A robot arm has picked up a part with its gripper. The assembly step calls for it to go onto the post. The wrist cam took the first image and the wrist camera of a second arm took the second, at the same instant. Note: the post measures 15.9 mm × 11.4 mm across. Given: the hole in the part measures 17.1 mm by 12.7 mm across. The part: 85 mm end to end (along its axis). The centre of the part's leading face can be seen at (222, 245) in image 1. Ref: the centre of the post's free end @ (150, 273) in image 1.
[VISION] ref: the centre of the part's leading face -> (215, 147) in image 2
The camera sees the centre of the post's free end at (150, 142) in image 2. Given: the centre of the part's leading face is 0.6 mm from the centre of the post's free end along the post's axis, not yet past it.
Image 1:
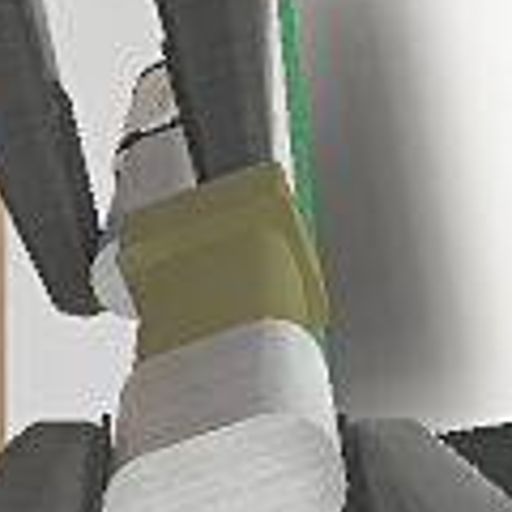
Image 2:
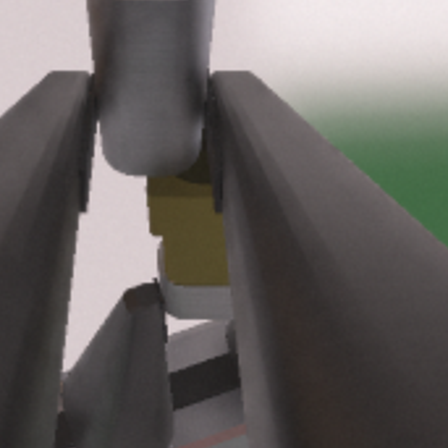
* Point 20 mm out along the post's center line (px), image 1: (141, 321)
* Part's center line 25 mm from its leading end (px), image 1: (223, 300)
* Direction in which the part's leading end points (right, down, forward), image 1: [0.02, -0.31, 0.95]
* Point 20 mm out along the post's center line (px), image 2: (150, 185)
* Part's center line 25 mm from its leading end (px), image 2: (211, 201)
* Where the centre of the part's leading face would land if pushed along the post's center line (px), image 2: (215, 145)
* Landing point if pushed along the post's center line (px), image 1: (222, 244)

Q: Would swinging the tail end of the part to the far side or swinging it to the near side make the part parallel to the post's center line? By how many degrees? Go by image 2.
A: Far side, 1°

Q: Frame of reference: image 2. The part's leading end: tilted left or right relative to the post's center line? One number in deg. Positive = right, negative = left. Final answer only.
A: -2

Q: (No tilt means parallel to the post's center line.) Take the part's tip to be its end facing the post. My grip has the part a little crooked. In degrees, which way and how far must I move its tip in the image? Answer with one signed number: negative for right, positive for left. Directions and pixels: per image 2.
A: -2°

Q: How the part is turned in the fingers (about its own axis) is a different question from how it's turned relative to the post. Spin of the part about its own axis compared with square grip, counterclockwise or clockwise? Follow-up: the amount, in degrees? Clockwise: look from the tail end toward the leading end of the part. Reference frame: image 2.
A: Counterclockwise, 20°

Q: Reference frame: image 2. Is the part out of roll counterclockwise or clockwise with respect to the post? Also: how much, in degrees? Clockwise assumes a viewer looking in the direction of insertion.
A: Counterclockwise, 1°

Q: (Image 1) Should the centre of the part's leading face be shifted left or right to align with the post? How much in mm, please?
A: Left, 9 mm

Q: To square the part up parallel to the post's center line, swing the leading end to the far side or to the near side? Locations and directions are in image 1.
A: Near side

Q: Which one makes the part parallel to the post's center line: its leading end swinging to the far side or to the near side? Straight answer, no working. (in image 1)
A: Near side
